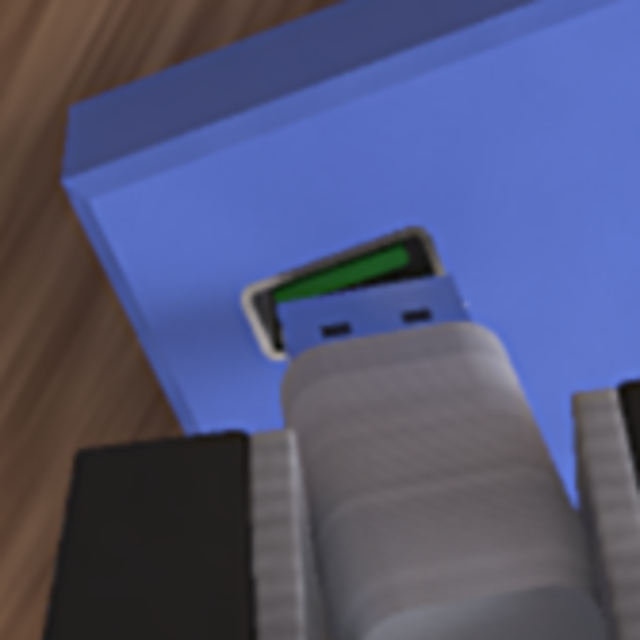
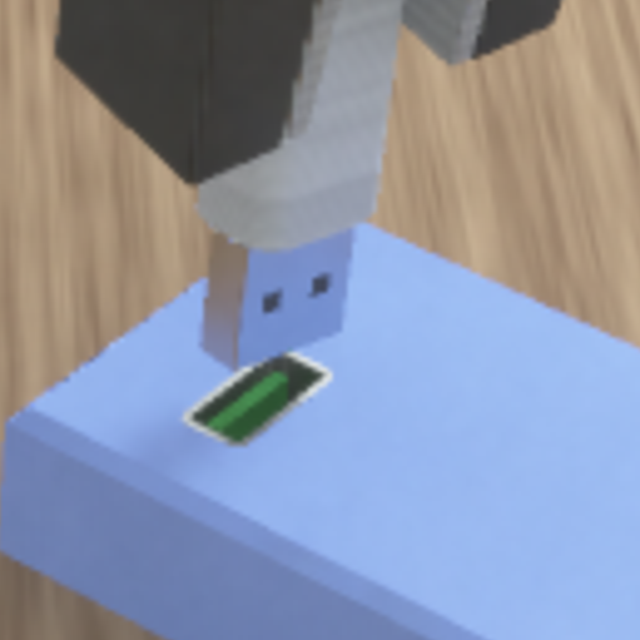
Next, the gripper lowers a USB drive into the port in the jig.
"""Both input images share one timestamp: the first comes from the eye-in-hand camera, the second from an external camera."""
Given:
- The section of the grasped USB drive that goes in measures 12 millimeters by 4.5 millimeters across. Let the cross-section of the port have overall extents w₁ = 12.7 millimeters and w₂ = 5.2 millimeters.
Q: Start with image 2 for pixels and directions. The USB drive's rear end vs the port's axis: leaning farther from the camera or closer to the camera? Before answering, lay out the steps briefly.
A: If it were straight, the USB drive would be seen about 55° from end-on
It's seen about 59° from end-on
Its rear end leans 59 - 55 = 4° farther from the camera, so its tip points closer to the camera
Answer: Farther
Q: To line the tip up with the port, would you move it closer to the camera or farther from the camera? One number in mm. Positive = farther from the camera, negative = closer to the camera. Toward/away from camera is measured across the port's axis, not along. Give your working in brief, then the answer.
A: Image 2: tip at (270, 341), port at (258, 396)
Image 1: tip at (368, 317), port at (346, 294)
Let g be the gap along the axis, d the offset away from image 2's camera, and s the offset to the right in image 2
s ≈ 0.6 mm
In image 2 it looks 4.5 mm out along the axis: 0.81 g + 0.59 d = 4.5
In image 1 it looks 1.7 mm out along the axis: 0.46 g - 0.64 d + 0.62 s = 1.7
Solving: g = 4.6 mm, d = 1.3 mm
Answer: -1.3
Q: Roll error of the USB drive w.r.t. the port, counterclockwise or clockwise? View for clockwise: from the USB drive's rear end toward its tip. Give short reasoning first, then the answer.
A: Across its tip, its midline runs from (252, 329) to (288, 354)
Matched to the port, that would run from (248, 331) to (293, 352)
So it's rolled about 13° clockwise
Answer: Clockwise
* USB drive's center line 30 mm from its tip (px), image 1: (443, 545)
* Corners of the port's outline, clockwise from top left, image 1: (247, 294), (419, 231), (444, 294), (275, 355)
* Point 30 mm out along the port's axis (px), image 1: (378, 533)
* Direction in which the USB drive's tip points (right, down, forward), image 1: [-0.14, -0.52, 0.84]
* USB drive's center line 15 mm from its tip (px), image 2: (290, 180)
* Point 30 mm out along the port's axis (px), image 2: (286, 86)
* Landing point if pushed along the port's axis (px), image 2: (266, 388)
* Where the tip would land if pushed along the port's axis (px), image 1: (363, 285)
